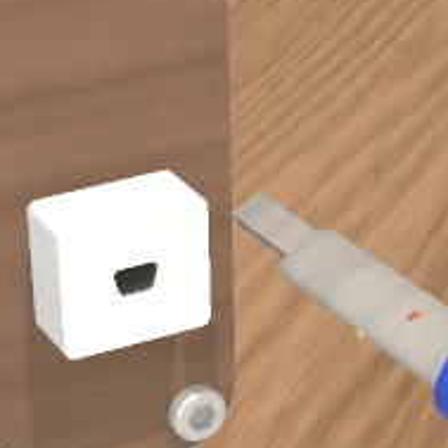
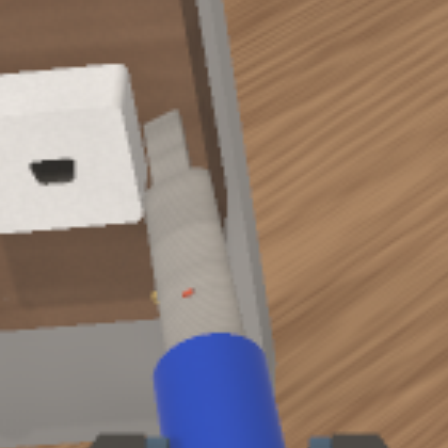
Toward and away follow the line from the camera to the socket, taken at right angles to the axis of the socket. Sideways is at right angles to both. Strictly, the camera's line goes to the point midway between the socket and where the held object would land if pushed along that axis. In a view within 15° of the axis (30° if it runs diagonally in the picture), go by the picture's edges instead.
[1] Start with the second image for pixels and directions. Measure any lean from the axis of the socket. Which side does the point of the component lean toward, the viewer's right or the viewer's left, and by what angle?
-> The viewer's left, 10°
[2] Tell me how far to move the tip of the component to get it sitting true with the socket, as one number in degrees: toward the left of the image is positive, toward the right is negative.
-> -10°
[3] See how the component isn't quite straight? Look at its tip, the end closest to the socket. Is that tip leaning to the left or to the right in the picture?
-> Left
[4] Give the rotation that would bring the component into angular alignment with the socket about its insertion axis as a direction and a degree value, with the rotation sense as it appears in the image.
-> clockwise 19 deg
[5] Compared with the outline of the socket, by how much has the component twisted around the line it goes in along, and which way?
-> Anticlockwise, 19°.
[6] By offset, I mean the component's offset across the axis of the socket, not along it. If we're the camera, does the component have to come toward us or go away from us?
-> away from us
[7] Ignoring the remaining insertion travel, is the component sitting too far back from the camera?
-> No.
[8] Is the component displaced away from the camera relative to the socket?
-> No
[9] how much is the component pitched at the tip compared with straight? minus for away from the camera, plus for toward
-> +3°
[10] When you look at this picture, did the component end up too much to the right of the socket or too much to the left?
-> right
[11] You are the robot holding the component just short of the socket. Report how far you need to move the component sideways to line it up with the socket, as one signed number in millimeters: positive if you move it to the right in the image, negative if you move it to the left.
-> -11.1 mm
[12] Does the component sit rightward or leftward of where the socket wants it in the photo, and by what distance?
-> Rightward, 11.1 mm
